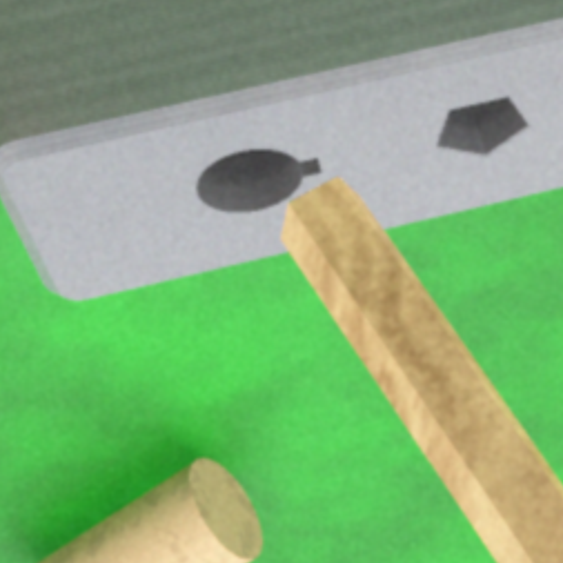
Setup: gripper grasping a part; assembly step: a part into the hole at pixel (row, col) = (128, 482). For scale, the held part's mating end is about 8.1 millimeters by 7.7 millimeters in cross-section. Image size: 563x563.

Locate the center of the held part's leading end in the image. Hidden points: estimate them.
(317, 208)

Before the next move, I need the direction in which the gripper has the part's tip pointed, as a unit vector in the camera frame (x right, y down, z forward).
[-0.56, -0.72, 0.41]

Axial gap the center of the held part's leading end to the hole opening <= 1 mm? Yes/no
No

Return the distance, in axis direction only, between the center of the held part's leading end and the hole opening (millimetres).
10.0 mm

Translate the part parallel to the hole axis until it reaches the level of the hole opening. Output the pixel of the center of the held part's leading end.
(297, 120)

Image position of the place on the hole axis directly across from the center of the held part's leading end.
(506, 211)

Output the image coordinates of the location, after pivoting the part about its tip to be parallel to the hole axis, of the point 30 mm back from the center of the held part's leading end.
(385, 503)

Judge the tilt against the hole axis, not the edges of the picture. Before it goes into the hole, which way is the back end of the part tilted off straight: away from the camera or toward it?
The back end is tilted 3° away from the camera.

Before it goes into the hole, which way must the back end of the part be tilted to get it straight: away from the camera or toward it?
The back end must be tilted 3° toward the camera.

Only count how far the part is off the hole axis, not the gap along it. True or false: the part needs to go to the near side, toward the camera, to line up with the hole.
False

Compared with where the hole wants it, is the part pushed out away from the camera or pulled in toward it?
Pulled in

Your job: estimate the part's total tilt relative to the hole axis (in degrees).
18 degrees
